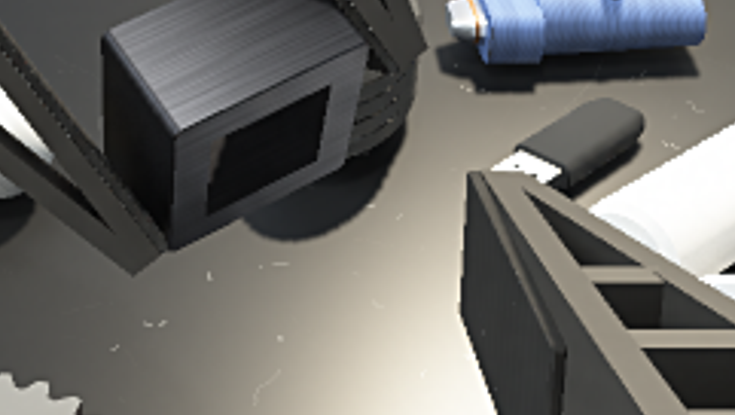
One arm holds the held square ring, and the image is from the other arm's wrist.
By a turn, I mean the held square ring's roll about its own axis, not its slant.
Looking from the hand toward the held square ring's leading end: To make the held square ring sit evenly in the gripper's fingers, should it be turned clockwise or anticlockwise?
Clockwise
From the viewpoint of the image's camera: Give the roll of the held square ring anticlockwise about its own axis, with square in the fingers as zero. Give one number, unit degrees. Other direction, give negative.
-21
